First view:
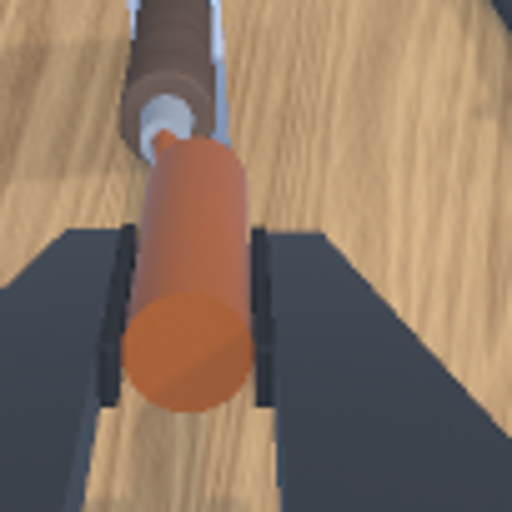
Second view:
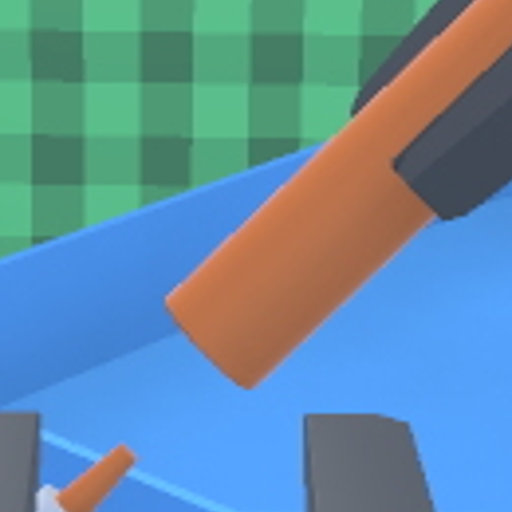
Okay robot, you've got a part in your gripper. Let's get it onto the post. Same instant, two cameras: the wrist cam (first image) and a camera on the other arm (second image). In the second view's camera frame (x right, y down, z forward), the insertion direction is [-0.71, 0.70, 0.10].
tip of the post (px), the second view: [129, 451]
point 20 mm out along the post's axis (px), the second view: [294, 290]
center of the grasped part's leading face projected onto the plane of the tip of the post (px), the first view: [198, 157]
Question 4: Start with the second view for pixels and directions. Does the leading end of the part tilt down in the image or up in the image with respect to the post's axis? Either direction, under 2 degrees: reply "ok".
ok
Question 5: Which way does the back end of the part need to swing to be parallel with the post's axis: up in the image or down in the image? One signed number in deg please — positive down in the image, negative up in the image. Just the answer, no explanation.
-1
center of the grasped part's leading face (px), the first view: [197, 183]
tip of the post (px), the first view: [163, 159]
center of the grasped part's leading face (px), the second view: [207, 346]
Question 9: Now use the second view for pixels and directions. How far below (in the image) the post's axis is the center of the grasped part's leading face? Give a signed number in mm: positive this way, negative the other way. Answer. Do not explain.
-2
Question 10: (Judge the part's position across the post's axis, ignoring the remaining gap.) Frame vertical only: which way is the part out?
Toward the top
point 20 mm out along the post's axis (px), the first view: [159, 211]
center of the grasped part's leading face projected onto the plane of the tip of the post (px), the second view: [120, 431]
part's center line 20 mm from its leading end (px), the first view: [194, 242]
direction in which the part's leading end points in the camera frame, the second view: [-0.72, 0.69, 0.11]
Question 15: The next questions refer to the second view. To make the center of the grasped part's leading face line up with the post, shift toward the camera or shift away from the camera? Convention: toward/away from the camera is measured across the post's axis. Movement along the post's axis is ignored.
toward
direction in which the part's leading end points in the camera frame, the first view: [0.01, -0.29, 0.96]
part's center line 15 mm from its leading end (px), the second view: [331, 227]
